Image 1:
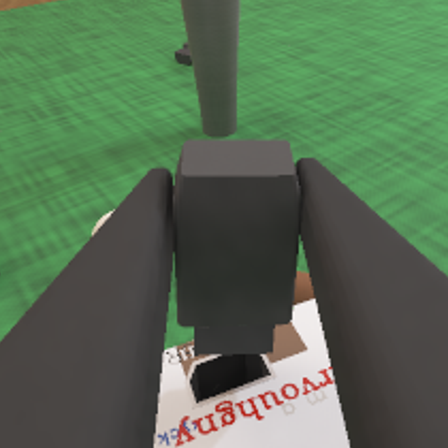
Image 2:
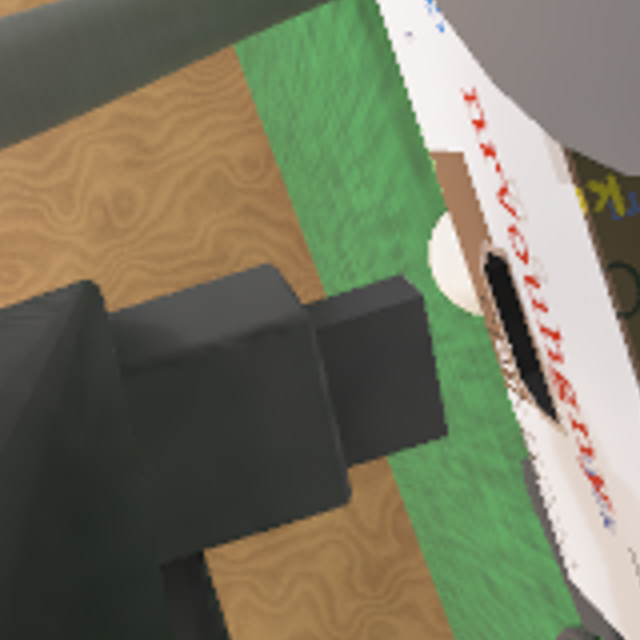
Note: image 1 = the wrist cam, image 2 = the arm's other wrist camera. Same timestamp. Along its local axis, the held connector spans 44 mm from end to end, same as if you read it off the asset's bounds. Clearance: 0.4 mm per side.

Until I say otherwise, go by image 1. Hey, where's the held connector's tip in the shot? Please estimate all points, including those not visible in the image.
(233, 338)
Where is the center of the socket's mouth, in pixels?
(227, 371)
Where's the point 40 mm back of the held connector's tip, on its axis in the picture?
(237, 176)
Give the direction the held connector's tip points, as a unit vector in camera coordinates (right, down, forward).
[-0.03, 0.89, 0.46]
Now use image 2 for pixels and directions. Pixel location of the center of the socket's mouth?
(517, 332)
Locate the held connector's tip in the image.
(419, 347)
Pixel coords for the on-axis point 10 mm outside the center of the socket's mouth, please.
(413, 367)
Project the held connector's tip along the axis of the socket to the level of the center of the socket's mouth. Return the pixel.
(512, 316)
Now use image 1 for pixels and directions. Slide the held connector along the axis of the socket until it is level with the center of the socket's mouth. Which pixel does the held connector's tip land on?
(235, 369)
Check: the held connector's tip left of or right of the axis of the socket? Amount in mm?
Right, 1.7 mm
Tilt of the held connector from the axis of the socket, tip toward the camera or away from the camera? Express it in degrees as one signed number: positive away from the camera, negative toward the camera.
+4.4
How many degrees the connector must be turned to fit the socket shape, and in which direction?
18.4° counterclockwise
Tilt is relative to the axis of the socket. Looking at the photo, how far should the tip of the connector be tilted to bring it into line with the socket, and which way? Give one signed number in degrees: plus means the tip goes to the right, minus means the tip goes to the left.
3.8°
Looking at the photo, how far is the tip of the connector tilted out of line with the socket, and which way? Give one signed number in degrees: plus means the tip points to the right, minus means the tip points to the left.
-3.8°
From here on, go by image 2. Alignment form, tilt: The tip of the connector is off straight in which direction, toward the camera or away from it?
The tip is off straight by 5.8° away from the camera.
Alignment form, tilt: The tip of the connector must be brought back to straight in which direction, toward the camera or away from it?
The tip must be brought back 5.8° toward the camera.
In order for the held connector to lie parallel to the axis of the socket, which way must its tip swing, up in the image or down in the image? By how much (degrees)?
Up, 0.9°
